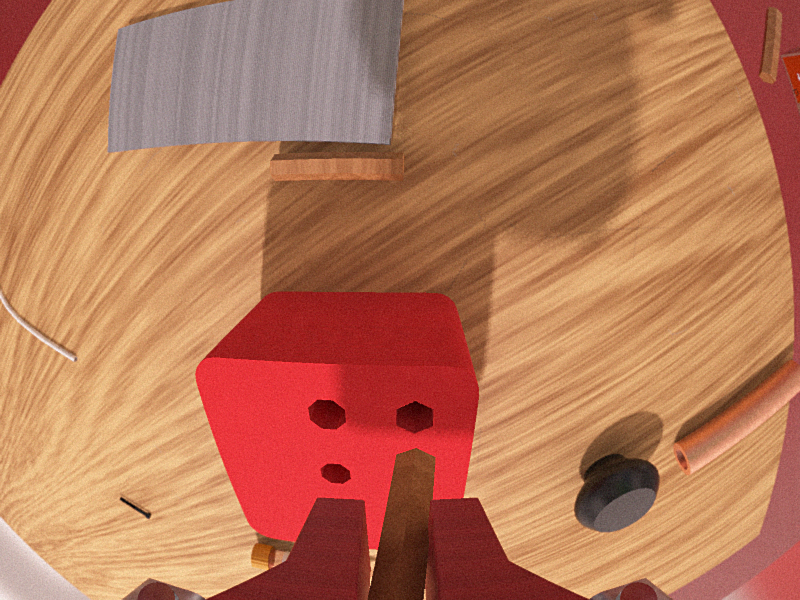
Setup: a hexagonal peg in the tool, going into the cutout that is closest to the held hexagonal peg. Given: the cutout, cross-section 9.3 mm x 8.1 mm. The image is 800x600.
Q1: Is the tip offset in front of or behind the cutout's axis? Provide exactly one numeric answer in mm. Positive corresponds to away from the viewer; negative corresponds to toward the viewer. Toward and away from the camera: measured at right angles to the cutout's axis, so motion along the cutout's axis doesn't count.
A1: -2.9
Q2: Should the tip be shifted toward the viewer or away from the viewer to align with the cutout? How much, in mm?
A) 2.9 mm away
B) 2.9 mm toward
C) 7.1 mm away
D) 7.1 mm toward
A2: A
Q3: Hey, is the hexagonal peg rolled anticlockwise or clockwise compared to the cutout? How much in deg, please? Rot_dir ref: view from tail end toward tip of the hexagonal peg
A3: 0°
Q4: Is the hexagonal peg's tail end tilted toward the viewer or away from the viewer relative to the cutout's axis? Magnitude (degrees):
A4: 0°
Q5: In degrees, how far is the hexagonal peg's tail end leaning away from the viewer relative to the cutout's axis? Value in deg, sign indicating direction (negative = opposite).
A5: 0
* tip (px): (415, 462)
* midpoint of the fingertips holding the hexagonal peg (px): (397, 539)
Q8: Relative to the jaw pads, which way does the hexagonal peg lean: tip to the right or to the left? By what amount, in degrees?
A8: right, 7°
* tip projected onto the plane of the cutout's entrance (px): (415, 407)
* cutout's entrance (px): (414, 418)
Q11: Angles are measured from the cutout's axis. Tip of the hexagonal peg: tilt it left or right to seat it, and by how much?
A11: Left by 5°
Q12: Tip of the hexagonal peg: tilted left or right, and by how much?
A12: Right by 5°
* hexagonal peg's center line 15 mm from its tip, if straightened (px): (415, 530)
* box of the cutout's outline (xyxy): [396, 402, 433, 432]
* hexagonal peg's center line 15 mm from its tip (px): (406, 530)
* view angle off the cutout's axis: 39°
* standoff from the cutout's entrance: 16.7 mm
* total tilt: 5°
